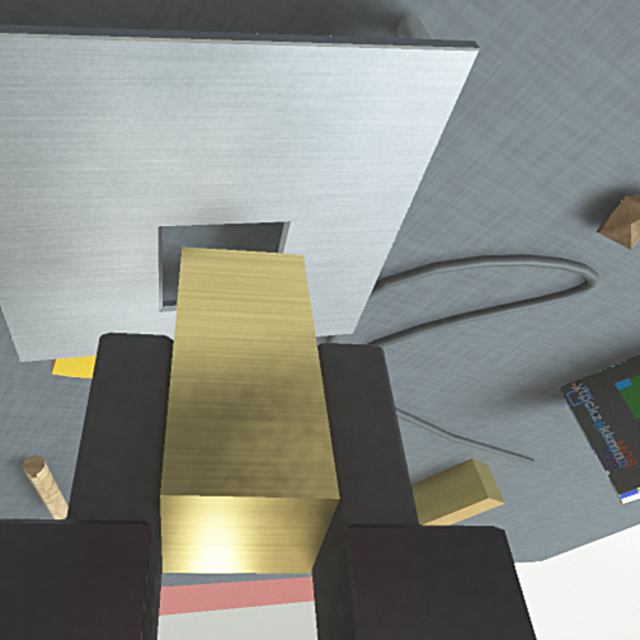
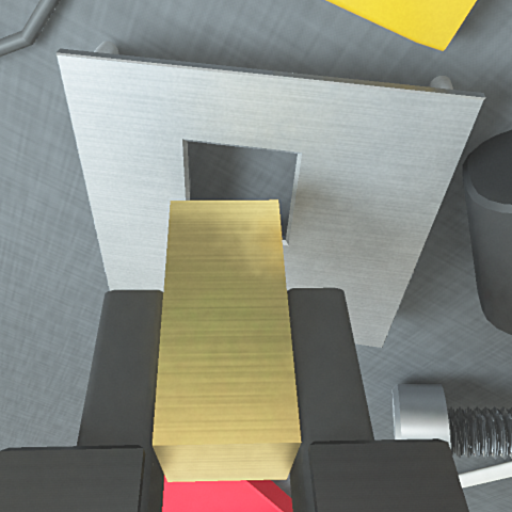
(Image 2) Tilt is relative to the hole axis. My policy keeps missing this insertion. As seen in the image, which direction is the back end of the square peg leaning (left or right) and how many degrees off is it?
Right, 12 degrees
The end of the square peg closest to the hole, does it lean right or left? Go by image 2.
It leans left.
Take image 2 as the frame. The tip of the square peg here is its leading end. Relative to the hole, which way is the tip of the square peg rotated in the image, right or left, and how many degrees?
Left, 12 degrees
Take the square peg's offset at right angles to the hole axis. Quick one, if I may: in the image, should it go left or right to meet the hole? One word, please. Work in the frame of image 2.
right
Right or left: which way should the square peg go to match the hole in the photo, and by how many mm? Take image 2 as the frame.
Right, 1 mm
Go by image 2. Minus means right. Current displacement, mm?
1 mm
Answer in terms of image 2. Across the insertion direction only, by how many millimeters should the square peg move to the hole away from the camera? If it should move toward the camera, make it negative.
-4 mm
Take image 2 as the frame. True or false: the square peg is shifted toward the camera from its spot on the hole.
False
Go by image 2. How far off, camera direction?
4 mm too far from the camera.
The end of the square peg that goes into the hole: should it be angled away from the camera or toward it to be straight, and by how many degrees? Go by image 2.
Away from the camera, 7°
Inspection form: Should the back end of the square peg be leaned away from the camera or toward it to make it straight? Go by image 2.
The back end should be leaned 7° toward the camera.
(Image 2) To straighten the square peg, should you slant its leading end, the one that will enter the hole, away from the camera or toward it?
away
